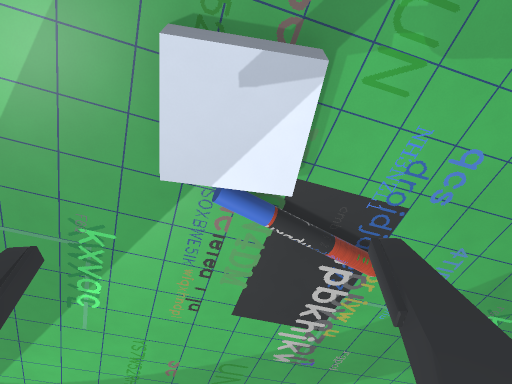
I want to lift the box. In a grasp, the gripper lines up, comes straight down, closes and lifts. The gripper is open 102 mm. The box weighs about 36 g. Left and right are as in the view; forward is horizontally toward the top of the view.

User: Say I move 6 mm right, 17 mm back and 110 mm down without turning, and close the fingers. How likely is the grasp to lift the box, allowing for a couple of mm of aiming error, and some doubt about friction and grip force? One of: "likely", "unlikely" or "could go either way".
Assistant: likely
